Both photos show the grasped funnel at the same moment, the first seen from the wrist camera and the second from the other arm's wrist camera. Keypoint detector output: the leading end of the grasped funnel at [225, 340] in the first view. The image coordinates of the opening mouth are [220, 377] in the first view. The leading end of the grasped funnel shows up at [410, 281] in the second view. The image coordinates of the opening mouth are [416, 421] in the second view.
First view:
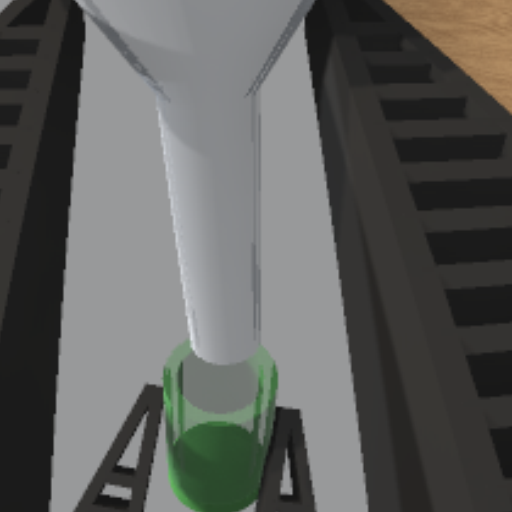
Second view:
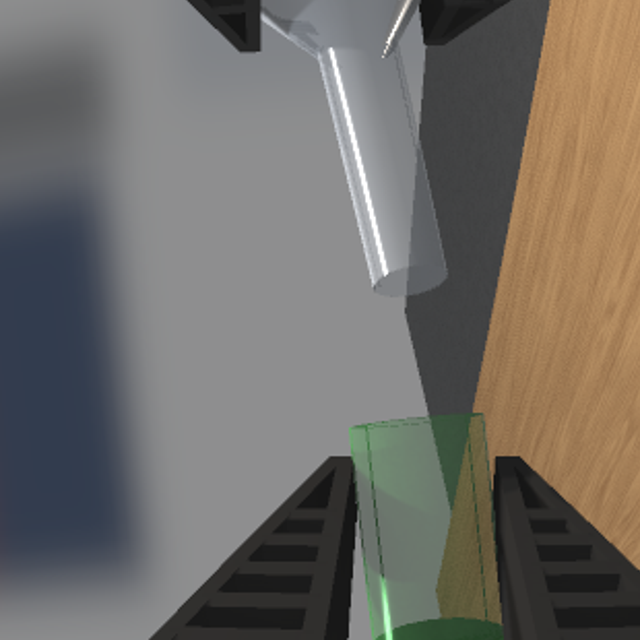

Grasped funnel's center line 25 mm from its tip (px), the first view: [216, 216]
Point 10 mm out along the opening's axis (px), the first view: [221, 346]
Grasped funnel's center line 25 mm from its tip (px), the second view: [379, 144]
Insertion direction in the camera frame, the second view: [0.11, 0.99, 0.05]
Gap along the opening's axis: 20.6 mm
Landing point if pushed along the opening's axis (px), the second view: [425, 418]
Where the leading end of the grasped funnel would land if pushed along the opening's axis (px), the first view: [223, 405]
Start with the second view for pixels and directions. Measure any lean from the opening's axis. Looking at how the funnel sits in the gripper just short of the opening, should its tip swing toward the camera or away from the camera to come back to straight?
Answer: Its tip should swing 10° away from the camera.
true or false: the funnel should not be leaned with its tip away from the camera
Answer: false
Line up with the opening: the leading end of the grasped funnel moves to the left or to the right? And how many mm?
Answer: 1.4 mm left
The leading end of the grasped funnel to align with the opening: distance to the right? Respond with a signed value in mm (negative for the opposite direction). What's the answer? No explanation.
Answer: -1.4
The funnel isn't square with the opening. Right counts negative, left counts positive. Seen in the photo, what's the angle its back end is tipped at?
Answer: 6°
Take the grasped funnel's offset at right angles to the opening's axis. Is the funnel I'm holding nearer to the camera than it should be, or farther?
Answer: It's nearer than it should be.
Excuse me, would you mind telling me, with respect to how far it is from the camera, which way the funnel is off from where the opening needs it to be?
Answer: Too near the camera
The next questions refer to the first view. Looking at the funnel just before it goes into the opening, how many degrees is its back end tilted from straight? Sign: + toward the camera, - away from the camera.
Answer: -10°
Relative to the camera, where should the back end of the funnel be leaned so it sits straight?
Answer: Toward the camera
